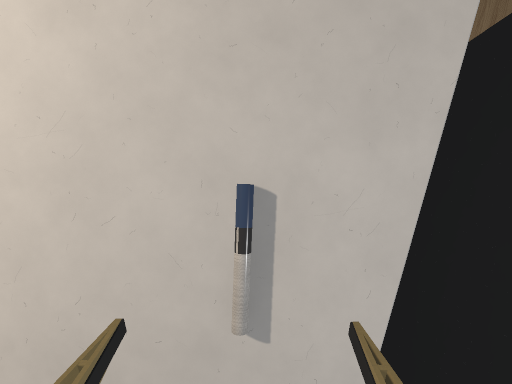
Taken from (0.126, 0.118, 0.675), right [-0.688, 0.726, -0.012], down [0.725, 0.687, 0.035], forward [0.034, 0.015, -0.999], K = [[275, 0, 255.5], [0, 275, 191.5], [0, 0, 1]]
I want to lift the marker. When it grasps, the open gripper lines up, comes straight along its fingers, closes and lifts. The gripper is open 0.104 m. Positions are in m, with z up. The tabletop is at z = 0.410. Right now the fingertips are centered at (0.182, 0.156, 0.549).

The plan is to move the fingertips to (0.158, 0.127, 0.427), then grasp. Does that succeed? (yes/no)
no
